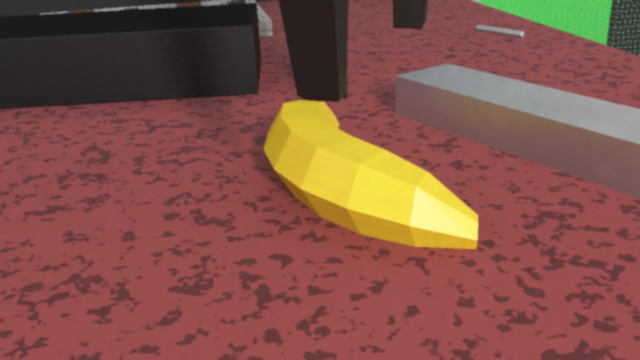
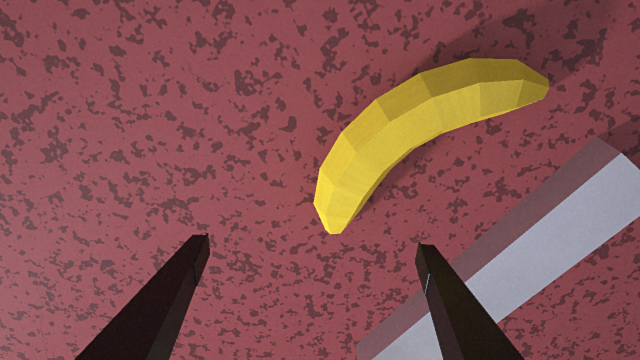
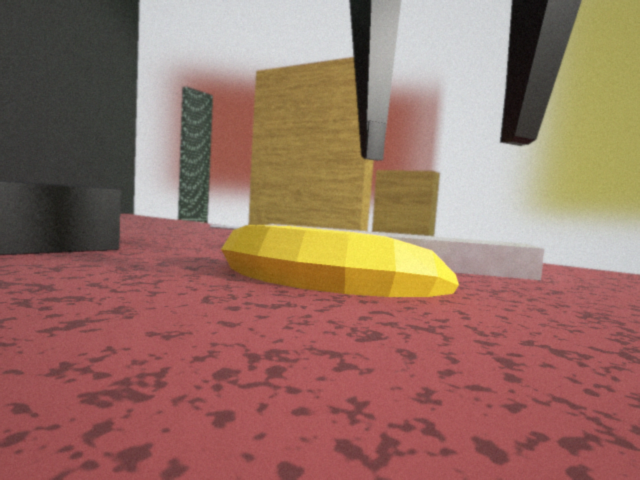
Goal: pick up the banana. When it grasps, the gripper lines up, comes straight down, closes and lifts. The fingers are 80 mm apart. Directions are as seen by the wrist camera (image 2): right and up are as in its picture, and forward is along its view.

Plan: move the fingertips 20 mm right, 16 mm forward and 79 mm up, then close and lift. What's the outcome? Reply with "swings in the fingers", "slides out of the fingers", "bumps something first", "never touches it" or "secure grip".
bumps something first

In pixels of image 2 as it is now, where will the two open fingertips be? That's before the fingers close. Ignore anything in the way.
[267, 50] and [455, 59]

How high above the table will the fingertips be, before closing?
11 mm

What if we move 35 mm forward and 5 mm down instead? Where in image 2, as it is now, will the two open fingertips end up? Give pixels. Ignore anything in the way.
[229, 242] and [399, 249]

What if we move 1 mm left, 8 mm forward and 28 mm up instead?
[211, 172] and [408, 180]

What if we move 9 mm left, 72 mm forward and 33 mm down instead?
[226, 283] and [370, 289]
